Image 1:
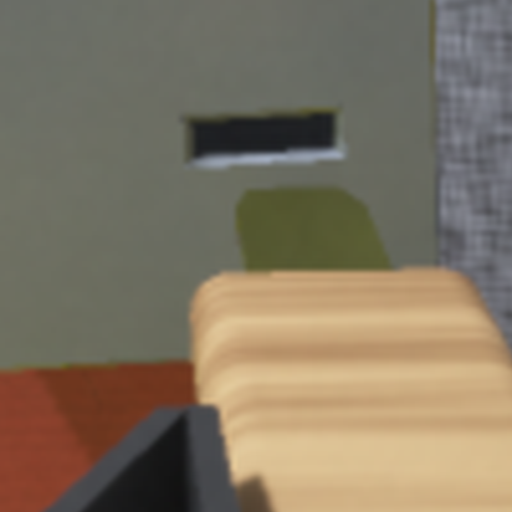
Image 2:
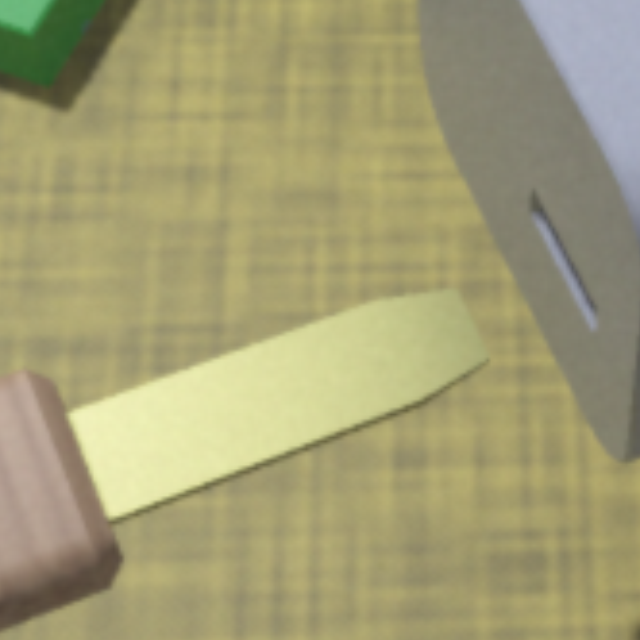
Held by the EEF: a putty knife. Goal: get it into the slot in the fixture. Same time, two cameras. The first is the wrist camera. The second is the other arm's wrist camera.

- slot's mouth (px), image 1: (263, 137)
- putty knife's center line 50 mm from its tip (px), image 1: (348, 365)
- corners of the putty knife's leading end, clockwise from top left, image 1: (247, 188), (338, 186), (338, 194), (247, 196)
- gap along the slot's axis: 10.4 mm
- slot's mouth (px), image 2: (562, 259)
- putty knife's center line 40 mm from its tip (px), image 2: (78, 473)
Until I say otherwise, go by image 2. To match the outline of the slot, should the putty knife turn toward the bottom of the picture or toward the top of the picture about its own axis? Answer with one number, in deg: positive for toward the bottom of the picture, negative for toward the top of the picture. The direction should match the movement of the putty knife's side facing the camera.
-2
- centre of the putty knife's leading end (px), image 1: (292, 191)
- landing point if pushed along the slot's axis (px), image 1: (283, 164)
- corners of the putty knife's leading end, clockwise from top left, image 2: (456, 288), (490, 358), (490, 361), (456, 291)
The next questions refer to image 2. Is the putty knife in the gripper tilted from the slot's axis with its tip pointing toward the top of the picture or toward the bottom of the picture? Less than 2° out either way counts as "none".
none
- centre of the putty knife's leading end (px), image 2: (473, 324)
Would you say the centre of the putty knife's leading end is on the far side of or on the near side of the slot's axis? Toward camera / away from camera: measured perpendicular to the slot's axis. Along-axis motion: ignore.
far side
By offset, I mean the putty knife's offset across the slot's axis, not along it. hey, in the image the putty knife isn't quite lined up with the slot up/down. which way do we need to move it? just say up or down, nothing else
up
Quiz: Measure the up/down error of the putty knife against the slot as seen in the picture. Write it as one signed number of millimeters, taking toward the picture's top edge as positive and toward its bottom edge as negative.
-3.0 mm
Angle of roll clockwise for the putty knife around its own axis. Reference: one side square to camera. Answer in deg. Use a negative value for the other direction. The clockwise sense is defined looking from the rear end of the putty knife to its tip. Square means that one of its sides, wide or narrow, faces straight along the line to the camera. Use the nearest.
-26
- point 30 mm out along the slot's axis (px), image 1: (288, 218)
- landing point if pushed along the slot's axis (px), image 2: (569, 288)
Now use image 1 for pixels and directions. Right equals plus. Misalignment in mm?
2.1 mm
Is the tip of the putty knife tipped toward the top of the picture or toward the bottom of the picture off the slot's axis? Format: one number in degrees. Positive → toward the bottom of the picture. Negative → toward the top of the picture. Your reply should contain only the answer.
0
